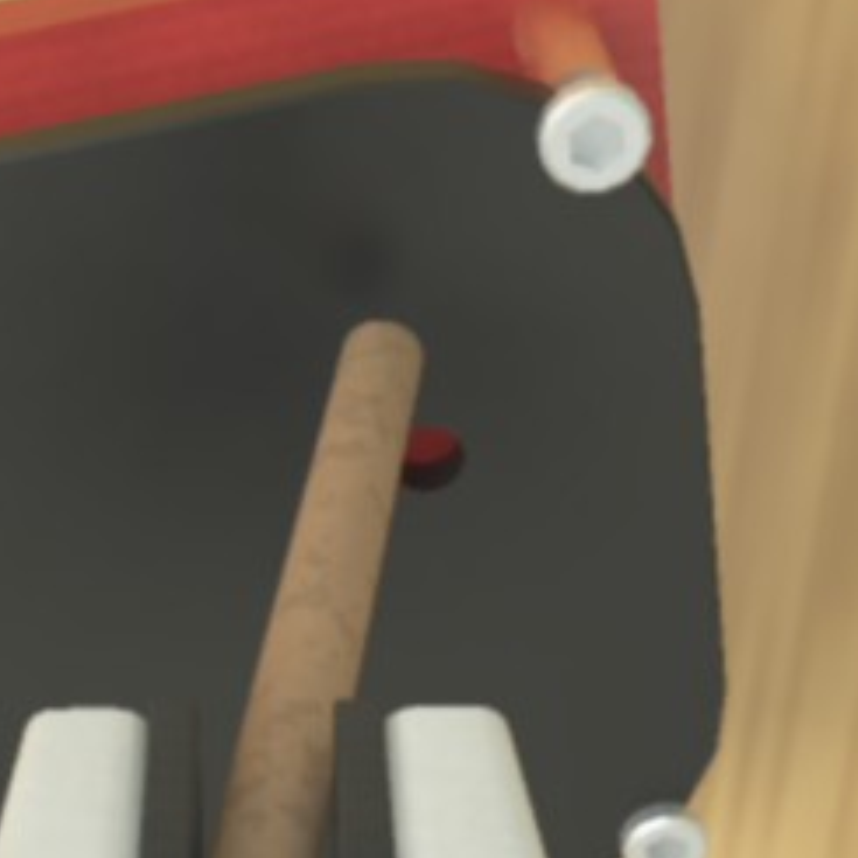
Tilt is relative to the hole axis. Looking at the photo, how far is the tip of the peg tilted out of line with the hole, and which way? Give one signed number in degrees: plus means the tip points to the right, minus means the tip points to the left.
11°

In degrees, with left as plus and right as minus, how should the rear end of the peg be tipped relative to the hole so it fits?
-11°

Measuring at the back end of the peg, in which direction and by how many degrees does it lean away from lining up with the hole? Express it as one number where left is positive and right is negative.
+11°

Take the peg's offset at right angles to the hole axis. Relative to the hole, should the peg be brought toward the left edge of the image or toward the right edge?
It should be brought toward the right edge.

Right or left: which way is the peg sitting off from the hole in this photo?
left

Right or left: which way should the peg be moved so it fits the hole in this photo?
right

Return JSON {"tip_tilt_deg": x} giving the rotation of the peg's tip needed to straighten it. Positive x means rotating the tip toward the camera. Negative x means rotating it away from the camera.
{"tip_tilt_deg": -3}

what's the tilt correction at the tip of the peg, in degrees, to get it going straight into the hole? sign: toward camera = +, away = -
-3°

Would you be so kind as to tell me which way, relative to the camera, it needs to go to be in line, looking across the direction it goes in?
Away from the camera

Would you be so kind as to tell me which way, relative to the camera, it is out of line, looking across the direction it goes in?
Toward the camera

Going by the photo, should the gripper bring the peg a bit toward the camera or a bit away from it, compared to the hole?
A bit away from the camera, 11.6 mm.
